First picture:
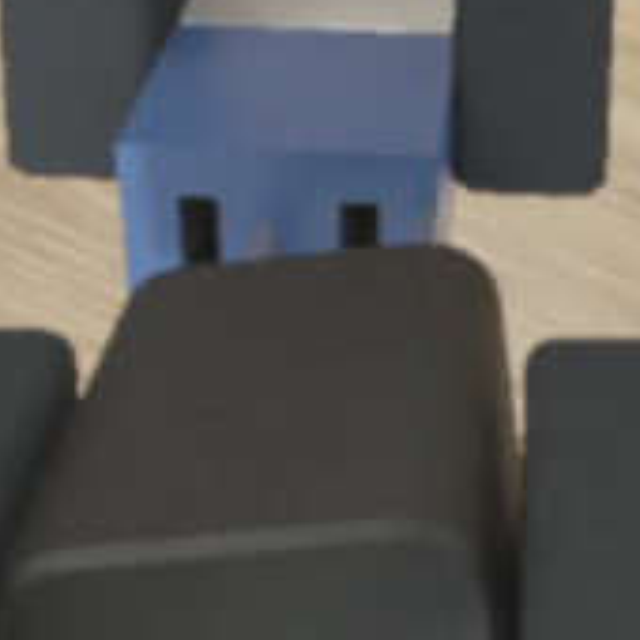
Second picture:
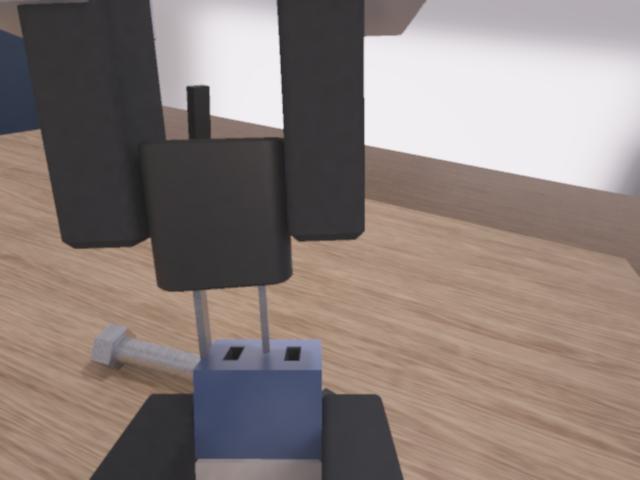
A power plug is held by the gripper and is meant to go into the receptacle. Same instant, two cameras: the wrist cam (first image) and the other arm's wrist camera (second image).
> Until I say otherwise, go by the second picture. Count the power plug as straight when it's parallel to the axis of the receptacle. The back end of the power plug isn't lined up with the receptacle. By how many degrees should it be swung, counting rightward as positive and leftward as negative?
+3°
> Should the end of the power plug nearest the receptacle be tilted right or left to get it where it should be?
left
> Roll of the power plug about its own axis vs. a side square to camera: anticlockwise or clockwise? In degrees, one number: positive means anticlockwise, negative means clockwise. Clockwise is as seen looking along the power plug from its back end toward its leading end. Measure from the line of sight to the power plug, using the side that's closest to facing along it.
-6
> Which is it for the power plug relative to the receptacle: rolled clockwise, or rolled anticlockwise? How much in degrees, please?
Anticlockwise, 7°
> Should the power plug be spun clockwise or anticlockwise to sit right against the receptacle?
clockwise
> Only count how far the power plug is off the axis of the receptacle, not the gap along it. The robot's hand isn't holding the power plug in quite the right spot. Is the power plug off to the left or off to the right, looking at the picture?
It's off to the left.
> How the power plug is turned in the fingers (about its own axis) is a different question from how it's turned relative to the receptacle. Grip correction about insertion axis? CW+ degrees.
+7°
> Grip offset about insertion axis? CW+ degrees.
-7°
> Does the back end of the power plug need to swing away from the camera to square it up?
Yes
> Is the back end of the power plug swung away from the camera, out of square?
No
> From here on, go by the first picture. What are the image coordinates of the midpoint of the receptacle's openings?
(280, 242)
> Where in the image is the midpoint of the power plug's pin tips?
(351, 251)
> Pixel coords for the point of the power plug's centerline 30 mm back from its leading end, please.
(295, 529)
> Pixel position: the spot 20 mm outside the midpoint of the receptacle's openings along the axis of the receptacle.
(221, 439)
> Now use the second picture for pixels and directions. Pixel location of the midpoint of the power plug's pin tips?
(236, 349)
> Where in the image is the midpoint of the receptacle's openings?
(263, 353)
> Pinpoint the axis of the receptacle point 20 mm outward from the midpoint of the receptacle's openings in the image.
(262, 261)
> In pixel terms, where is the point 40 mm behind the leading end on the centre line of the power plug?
(219, 159)
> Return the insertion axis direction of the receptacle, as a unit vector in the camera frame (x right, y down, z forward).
[-0.01, 1.00, 0.10]
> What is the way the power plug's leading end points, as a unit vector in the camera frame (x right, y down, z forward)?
[0.03, 0.97, 0.23]
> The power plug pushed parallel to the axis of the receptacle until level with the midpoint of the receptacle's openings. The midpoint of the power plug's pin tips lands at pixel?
(236, 353)
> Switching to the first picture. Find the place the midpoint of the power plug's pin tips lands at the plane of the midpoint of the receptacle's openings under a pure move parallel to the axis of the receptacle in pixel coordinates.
(353, 244)
